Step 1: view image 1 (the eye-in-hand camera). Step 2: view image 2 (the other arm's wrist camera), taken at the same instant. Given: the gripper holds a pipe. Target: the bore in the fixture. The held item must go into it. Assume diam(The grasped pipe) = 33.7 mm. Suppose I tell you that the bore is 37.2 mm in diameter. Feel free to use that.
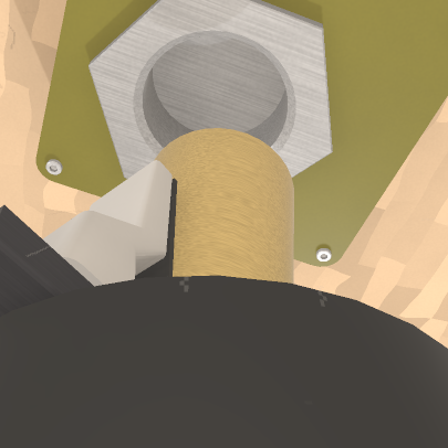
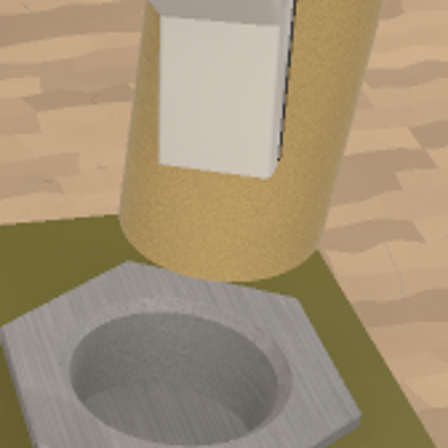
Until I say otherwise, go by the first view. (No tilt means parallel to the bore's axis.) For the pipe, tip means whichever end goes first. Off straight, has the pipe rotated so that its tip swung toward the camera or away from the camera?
Away from the camera

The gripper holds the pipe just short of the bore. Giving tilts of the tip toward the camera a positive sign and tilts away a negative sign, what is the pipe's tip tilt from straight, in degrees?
-2°

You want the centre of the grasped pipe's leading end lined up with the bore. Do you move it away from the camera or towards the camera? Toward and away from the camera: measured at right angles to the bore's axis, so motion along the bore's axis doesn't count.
Towards

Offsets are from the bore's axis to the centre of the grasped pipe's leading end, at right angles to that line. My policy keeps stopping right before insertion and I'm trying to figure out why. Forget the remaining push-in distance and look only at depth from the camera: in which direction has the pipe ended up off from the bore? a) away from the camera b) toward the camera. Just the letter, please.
a

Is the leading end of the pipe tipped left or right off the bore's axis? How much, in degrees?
2° right

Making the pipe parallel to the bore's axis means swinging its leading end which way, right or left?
Left
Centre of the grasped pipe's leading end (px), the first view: [219, 195]
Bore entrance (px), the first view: [213, 111]
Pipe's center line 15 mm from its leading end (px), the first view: [212, 234]
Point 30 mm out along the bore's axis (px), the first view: [204, 176]
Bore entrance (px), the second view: [174, 367]
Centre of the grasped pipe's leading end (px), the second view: [219, 217]
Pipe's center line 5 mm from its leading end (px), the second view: [224, 193]
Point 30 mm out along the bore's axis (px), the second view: [201, 227]
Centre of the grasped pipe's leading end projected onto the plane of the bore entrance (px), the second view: [193, 346]
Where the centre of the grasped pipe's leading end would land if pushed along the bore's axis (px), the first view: [226, 134]
